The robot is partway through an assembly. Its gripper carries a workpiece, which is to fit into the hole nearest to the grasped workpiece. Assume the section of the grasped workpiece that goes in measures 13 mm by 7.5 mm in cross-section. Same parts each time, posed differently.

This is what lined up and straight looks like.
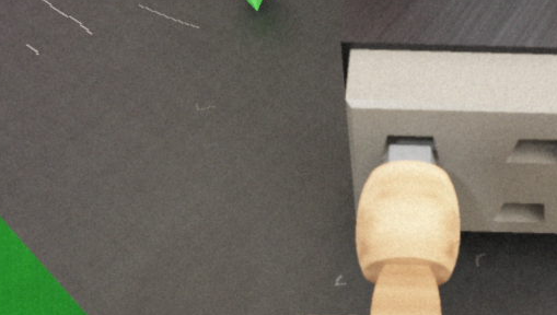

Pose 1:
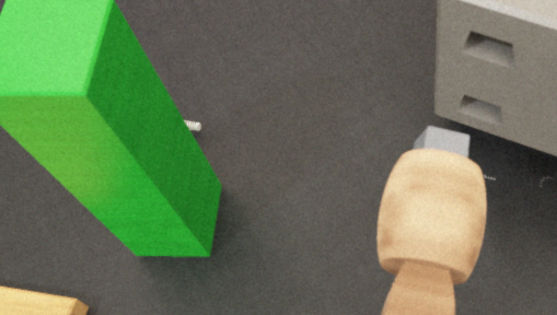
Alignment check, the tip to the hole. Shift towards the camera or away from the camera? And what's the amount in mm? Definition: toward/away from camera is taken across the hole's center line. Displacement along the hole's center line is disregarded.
away, 1.8 mm
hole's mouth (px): [489, 49]
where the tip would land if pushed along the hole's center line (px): [490, 44]

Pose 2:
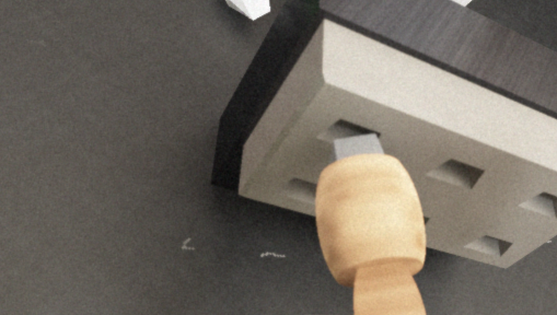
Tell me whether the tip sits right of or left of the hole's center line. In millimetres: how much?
right, 0.7 mm
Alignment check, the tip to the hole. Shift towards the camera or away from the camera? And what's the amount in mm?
away, 1.5 mm
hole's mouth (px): [352, 136]
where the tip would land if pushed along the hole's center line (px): [355, 132]
